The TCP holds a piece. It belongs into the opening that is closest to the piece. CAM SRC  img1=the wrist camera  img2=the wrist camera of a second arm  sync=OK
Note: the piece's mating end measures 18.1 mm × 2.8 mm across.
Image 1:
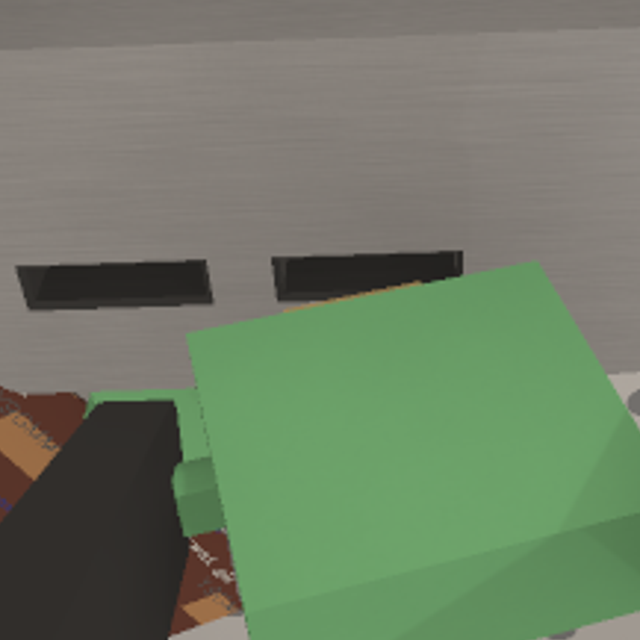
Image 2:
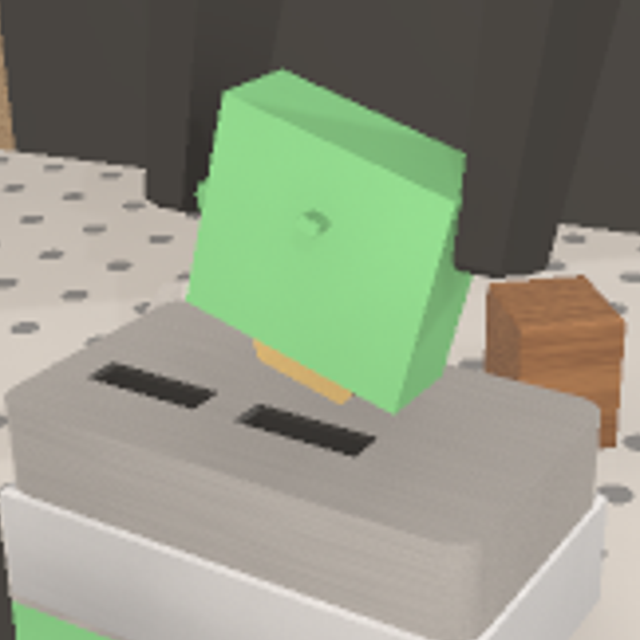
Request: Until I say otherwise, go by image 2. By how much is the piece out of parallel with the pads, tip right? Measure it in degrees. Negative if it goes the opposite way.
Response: -15
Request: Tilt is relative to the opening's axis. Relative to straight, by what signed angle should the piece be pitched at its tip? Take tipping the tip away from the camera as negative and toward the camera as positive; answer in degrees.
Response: +8°
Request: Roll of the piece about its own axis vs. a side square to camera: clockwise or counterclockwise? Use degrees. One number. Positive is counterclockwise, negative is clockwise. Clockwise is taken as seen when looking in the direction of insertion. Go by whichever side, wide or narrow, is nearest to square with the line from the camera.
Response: -26
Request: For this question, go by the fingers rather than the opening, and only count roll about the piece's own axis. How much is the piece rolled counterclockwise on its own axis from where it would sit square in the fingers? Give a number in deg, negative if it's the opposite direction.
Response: 0
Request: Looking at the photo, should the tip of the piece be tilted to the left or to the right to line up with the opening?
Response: To the right.
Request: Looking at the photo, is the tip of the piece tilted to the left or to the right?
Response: To the left.
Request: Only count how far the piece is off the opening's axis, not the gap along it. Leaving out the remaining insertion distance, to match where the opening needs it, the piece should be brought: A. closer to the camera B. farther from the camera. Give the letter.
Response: A
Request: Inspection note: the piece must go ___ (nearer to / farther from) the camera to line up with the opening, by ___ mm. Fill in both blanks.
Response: Nearer to, 3 mm
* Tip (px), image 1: (353, 303)
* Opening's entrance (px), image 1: (368, 277)
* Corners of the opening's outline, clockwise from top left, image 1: (278, 262), (456, 256), (456, 291), (283, 297)
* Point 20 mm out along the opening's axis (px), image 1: (366, 397)
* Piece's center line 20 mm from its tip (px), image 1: (401, 427)
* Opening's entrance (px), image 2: (304, 429)
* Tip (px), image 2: (303, 379)
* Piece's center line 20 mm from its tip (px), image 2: (330, 268)
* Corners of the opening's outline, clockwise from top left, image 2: (239, 420), (259, 406), (371, 438), (353, 453)
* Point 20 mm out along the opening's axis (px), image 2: (301, 310)
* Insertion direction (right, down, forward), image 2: [0.01, 0.90, 0.43]
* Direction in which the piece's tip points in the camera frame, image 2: [-0.21, 0.82, 0.54]
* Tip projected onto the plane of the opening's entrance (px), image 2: (304, 421)
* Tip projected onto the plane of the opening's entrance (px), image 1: (354, 262)
